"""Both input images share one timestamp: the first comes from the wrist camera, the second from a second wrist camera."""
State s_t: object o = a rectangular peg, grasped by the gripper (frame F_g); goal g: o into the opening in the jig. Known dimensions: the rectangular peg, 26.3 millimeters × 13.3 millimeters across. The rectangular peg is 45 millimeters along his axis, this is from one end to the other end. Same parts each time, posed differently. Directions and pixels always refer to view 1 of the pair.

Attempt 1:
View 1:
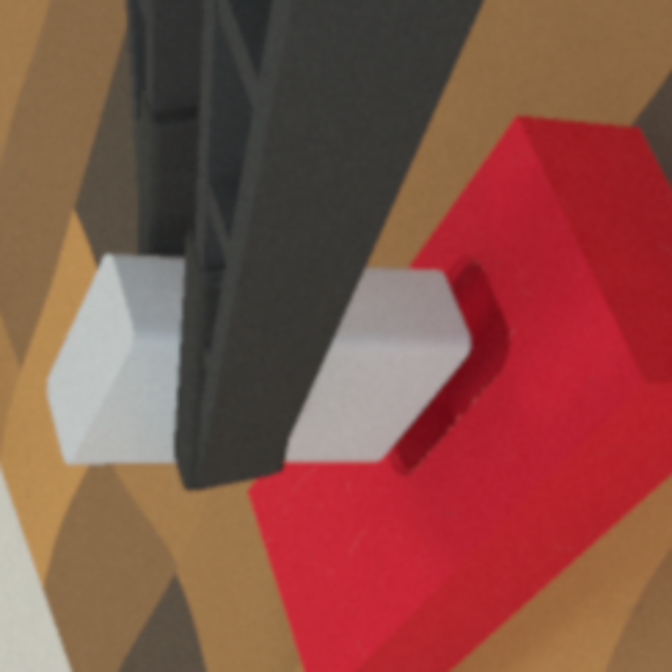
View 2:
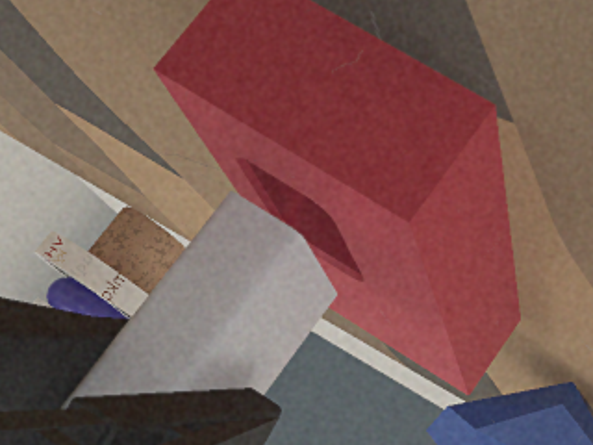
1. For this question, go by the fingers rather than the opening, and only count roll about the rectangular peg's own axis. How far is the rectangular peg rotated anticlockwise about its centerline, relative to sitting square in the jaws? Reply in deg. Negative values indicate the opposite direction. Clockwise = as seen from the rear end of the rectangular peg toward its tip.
0
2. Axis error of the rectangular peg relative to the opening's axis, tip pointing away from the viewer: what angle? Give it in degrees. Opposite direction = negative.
0
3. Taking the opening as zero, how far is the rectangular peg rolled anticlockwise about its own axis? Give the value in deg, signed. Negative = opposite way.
0
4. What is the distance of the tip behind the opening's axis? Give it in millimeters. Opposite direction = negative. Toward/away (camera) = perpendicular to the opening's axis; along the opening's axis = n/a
0
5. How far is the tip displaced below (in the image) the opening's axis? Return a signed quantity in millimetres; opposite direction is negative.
0
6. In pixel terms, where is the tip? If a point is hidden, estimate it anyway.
(405, 369)
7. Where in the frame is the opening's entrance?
(433, 369)

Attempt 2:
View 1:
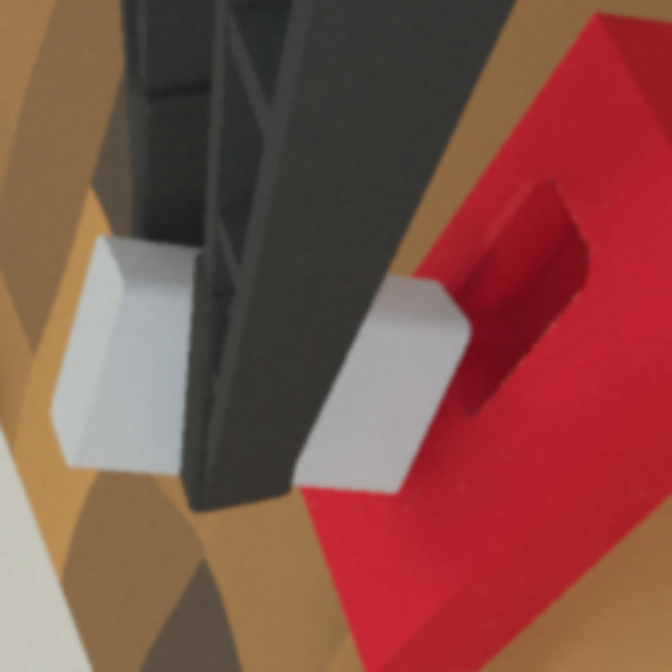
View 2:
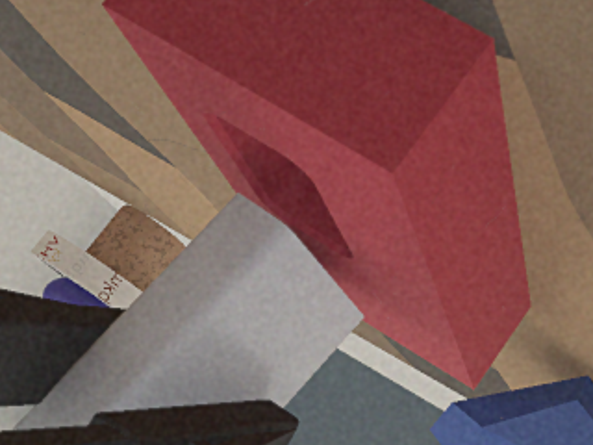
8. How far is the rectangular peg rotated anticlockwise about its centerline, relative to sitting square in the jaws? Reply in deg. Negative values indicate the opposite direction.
20
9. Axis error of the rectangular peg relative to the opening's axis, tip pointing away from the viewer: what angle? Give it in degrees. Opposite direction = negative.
-4
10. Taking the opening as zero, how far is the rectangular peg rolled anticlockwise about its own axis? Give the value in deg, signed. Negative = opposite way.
18
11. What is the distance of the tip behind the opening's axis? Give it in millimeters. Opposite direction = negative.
13
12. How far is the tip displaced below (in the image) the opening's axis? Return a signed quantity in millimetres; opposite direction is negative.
11
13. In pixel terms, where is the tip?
(412, 388)
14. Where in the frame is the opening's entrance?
(500, 300)
